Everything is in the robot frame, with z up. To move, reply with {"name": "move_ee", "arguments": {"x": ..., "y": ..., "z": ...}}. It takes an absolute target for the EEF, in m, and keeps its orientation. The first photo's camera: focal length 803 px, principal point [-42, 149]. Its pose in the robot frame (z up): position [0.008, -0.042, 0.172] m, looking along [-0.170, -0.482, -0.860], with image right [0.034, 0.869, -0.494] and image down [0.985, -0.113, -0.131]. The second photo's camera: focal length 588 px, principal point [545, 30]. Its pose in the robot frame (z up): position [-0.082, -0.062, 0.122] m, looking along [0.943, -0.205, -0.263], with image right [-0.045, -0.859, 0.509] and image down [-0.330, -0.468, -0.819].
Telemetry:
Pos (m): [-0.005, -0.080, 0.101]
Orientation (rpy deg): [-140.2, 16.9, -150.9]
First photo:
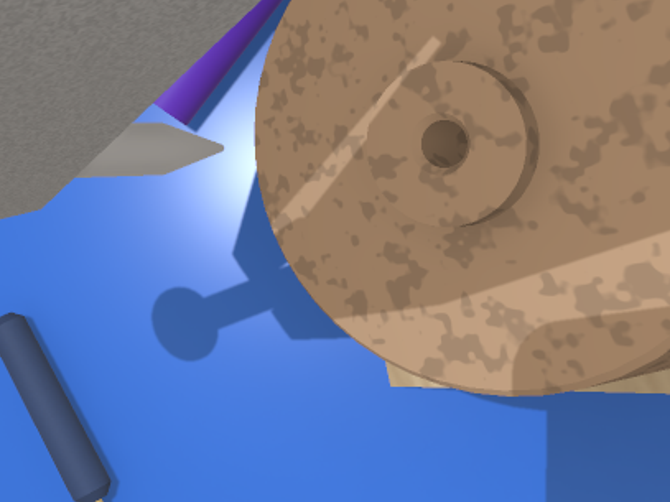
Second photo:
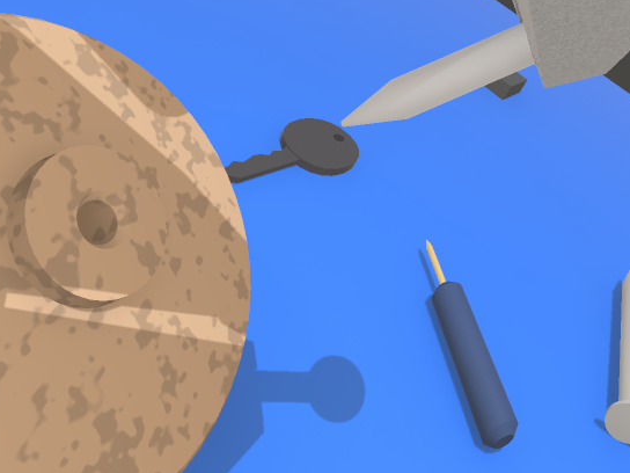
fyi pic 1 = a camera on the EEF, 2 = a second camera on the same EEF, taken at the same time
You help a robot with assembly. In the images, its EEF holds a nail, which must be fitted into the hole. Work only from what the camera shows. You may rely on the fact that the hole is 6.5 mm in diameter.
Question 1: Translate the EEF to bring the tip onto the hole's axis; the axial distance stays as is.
{"name": "move_ee", "arguments": {"x": -0.005, "y": -0.079, "z": 0.102}}
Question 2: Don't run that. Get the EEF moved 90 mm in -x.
{"name": "move_ee", "arguments": {"x": -0.095, "y": -0.080, "z": 0.101}}
